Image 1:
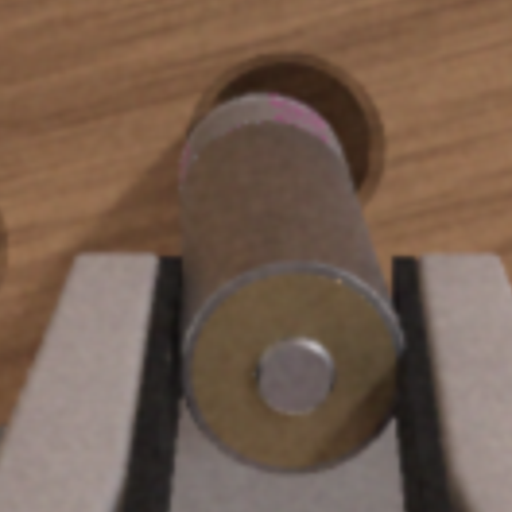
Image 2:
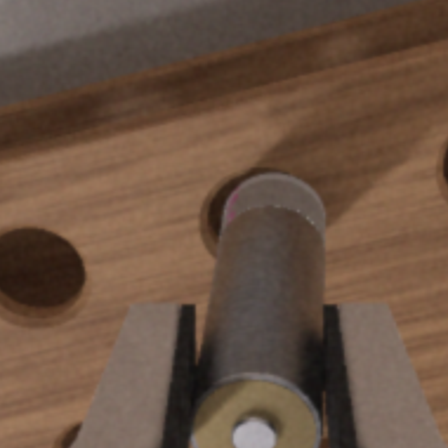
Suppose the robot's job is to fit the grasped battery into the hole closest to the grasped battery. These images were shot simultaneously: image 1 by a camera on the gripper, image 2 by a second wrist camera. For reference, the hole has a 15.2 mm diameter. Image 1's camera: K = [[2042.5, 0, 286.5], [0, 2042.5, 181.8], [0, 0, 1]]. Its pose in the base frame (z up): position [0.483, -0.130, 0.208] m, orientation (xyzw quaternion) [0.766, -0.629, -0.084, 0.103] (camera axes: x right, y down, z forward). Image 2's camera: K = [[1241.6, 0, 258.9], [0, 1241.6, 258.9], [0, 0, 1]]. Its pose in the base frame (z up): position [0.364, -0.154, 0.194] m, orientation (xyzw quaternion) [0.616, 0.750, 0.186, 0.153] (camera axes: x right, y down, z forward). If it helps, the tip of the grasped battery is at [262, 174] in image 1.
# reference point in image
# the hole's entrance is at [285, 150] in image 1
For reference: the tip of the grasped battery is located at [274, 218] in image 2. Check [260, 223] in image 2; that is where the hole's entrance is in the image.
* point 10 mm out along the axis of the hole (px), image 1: [285, 180]
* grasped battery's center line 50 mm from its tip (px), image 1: [294, 371]
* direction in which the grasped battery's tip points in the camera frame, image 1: [-0.05, -0.25, 0.97]
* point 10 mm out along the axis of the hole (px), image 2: [260, 256]
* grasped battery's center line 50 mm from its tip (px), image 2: [254, 431]
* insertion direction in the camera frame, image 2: [0.00, -0.47, 0.88]
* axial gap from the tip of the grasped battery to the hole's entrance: 1.8 mm
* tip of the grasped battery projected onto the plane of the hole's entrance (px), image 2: [274, 212]
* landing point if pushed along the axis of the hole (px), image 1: [262, 169]
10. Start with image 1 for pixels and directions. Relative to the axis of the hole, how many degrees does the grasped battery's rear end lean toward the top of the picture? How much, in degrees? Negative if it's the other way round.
1
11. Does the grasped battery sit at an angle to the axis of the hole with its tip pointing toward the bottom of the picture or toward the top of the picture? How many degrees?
down, 1°
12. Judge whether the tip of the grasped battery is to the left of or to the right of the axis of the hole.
left
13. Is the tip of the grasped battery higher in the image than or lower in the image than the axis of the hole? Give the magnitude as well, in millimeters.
lower, 1.7 mm
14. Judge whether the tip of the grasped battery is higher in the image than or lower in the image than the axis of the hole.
lower
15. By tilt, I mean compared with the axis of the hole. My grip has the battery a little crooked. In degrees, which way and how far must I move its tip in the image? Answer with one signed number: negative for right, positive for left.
-3°
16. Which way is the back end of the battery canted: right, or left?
It's canted right.
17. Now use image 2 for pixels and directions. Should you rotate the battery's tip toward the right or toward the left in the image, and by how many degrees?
Toward the left, 3°
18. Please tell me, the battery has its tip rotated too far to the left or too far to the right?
Too far to the right.
